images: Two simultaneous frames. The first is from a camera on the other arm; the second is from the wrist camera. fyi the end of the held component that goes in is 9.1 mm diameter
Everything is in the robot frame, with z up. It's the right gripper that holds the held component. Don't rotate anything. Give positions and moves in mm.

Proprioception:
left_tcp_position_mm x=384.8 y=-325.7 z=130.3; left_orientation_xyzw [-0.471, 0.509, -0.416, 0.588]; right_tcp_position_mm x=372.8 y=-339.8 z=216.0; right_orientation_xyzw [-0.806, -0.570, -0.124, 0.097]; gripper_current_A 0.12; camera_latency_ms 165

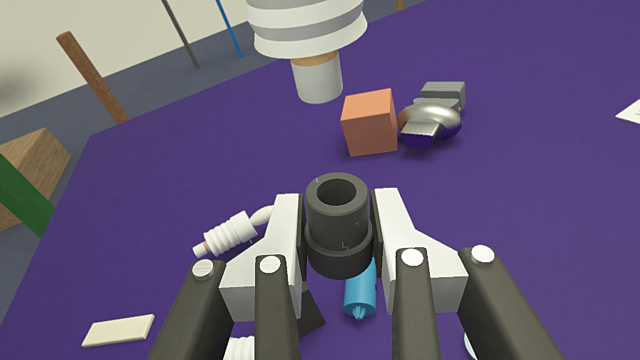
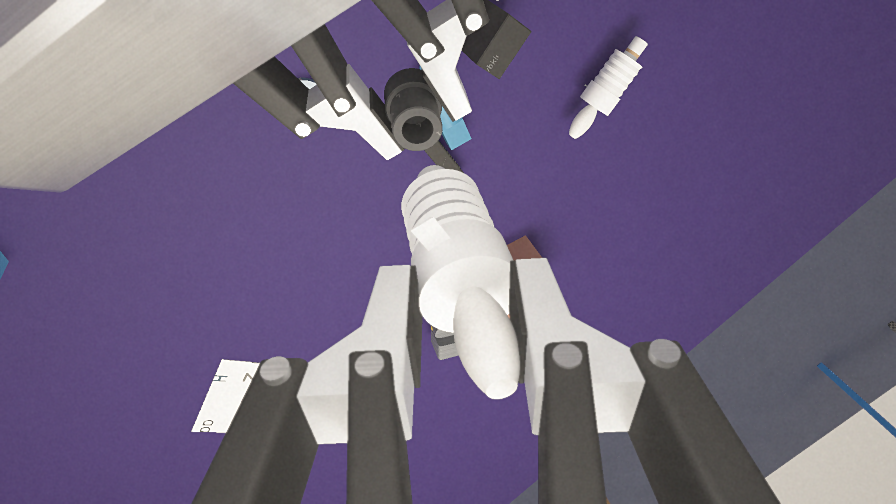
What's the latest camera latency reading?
165 ms
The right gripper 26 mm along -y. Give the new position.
x=372.8 y=-365.8 z=216.0
